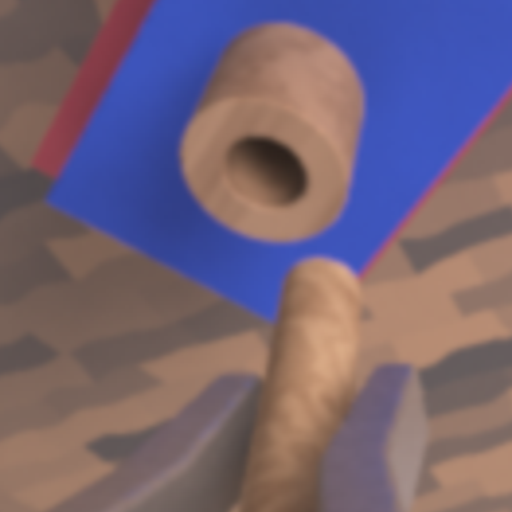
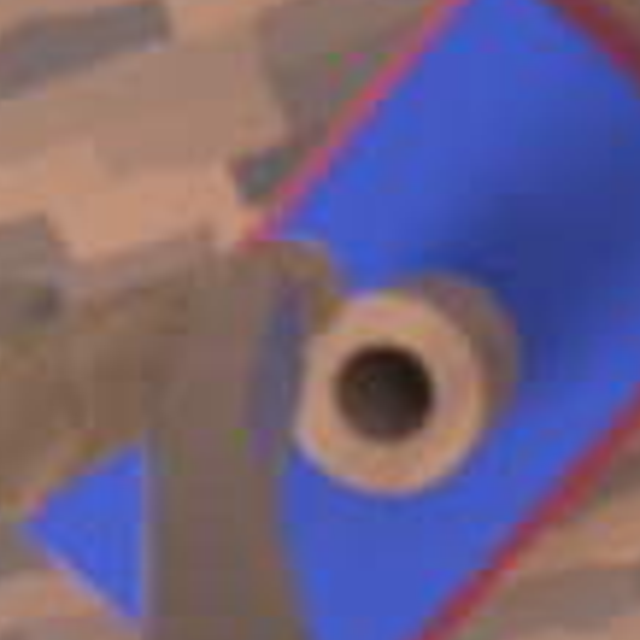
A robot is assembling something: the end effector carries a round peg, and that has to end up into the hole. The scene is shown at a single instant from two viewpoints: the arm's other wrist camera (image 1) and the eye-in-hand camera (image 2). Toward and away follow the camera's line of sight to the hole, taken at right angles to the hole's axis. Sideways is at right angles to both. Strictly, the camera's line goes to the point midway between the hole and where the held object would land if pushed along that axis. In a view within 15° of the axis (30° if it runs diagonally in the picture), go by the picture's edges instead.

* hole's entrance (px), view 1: (265, 174)
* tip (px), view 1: (322, 292)
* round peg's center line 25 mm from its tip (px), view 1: (311, 378)
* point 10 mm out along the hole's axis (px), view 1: (255, 206)
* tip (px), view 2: (291, 286)
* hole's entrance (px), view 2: (384, 392)
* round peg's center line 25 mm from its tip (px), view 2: (201, 329)
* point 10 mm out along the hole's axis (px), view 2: (364, 406)
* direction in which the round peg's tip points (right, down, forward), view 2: [0.12, -0.26, 0.96]
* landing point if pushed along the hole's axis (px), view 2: (322, 277)
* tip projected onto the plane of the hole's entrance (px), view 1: (331, 249)
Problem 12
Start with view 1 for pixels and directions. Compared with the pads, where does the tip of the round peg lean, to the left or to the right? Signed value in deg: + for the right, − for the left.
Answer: -8
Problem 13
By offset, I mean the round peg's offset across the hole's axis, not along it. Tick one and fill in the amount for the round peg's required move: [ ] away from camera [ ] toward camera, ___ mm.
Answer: Toward camera, 10.1 mm
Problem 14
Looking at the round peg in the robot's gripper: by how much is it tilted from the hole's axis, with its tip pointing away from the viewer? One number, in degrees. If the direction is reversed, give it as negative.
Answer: 6
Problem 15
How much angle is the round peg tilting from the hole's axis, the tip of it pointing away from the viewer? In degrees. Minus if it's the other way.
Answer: 6
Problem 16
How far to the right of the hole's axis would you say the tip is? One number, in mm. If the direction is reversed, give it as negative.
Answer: 12.8
